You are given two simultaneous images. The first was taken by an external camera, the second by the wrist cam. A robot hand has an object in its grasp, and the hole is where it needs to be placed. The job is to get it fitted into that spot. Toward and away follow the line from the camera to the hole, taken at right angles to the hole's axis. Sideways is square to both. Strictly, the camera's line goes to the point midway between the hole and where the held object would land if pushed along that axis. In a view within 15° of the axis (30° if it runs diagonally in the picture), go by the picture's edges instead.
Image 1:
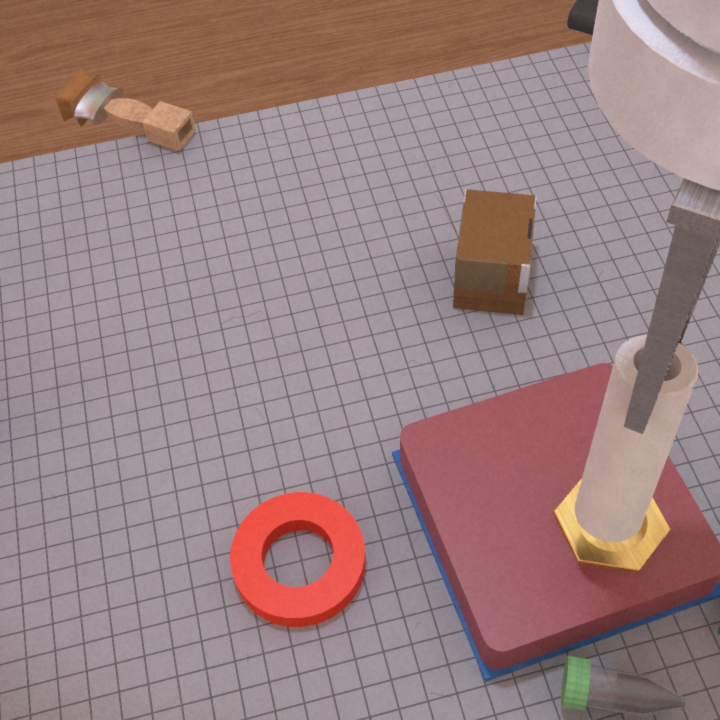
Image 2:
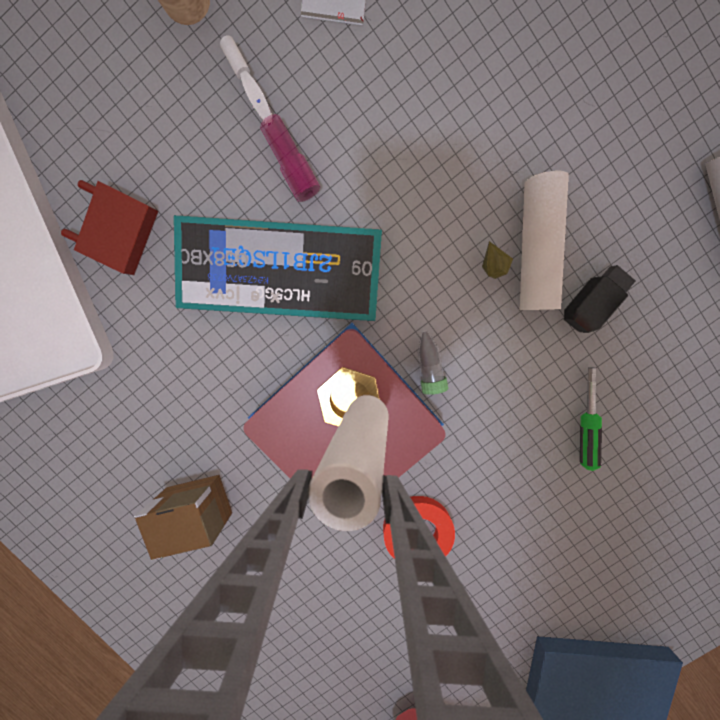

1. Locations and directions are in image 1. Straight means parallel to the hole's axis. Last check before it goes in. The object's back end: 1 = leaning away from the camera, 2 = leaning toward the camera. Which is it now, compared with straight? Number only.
1
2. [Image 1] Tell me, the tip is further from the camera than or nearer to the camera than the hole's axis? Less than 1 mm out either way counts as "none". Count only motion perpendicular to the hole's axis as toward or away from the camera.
Nearer
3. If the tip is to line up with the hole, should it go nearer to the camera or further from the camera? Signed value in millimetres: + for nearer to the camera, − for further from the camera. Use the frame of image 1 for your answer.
-11.1
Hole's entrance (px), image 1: (611, 519)
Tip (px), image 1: (608, 512)
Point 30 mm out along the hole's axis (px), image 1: (625, 483)
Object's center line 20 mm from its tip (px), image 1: (618, 481)
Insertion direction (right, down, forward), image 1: [0.04, 0.56, 0.83]
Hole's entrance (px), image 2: (349, 400)
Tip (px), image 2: (367, 415)
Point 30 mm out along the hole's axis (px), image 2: (348, 414)
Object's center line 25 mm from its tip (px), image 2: (362, 432)
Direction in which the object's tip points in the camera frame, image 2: [0.12, -0.16, 0.98]
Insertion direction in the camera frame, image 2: [0.00, -0.15, 0.99]
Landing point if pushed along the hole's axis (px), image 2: (366, 403)
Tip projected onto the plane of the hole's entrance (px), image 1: (598, 541)
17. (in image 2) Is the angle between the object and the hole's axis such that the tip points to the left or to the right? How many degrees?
7° right
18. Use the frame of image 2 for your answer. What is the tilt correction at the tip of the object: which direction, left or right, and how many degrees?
Left, 7°
